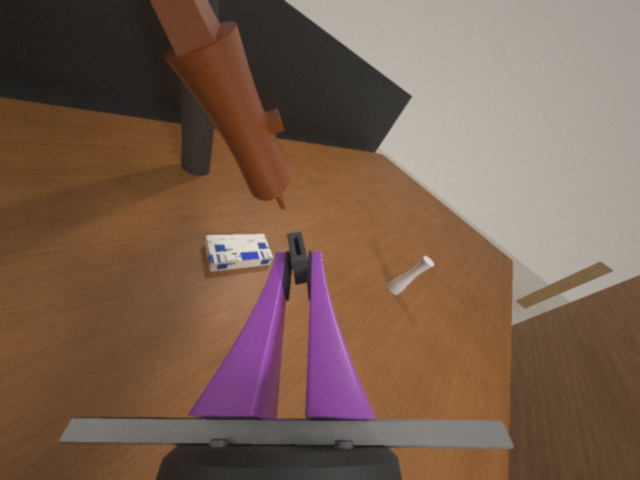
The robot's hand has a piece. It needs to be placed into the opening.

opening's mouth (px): [296, 245]
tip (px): [281, 200]
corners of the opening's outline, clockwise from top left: [292, 236], [296, 235], [300, 254], [296, 255]
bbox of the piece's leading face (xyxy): [278, 190, 285, 210]
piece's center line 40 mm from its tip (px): [218, 71]
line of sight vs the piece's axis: 51 deg
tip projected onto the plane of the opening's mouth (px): [288, 242]

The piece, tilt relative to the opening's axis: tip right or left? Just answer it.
right

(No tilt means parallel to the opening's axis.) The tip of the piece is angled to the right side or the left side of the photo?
It is angled to the right side.

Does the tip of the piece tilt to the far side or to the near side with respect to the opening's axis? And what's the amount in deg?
0 deg

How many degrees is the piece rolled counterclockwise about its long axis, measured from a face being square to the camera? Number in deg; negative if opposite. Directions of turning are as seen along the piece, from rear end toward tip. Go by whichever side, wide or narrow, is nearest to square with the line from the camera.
-10
